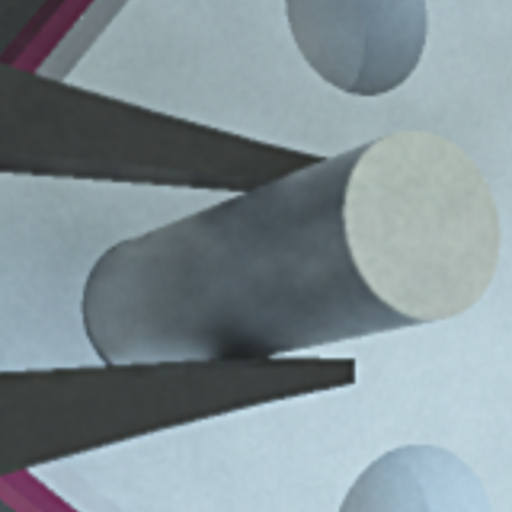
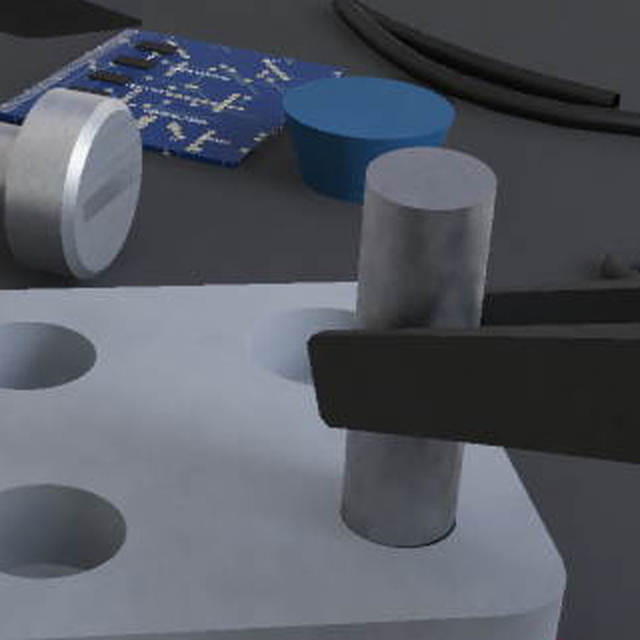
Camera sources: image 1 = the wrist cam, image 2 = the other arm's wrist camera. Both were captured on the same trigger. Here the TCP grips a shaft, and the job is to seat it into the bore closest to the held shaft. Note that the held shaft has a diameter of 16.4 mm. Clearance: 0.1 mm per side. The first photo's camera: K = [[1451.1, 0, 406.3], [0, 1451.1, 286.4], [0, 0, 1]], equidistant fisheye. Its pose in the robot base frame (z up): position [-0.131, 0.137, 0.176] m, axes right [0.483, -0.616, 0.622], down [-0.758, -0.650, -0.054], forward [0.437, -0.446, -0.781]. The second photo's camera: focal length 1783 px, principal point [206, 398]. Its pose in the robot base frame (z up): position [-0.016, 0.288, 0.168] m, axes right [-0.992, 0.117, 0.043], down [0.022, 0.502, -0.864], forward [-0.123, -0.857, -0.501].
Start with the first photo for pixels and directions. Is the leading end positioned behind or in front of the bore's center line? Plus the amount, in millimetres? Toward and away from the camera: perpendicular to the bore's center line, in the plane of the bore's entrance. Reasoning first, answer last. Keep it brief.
The first photo: leading end at [150, 308], bore at [146, 308]
The second photo: leading end at [398, 509], bore at [398, 514]
Let g be the gap along the axis, d the offset away from the first photo's camera, and s the offset downward in the first photo
s ≈ 0.0 mm
In the first photo it looks 0.5 mm out along the axis: 0.47 g + 0.88 d = 0.5
In the second photo it looks 0.8 mm out along the axis: 0.84 g + 0.27 d + 0.48 s = 0.8
Solving: g = 0.9 mm, d = 0.1 mm
So: 0.1 mm behind
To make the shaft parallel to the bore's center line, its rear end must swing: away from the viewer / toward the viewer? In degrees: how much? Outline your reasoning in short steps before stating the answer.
If it were straight, the shaft would be seen about 28° from end-on
It's seen about 27° from end-on
Its rear end leans 28 - 27 = 1° toward the viewer, so its leading end points away from the viewer
So: 1° away
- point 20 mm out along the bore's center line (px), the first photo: [236, 300]
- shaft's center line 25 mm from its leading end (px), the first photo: [257, 275]
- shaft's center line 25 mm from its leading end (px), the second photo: [412, 365]
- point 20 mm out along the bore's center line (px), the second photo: [412, 394]
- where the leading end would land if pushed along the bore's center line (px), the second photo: [397, 514]
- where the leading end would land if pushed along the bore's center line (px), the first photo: [146, 308]
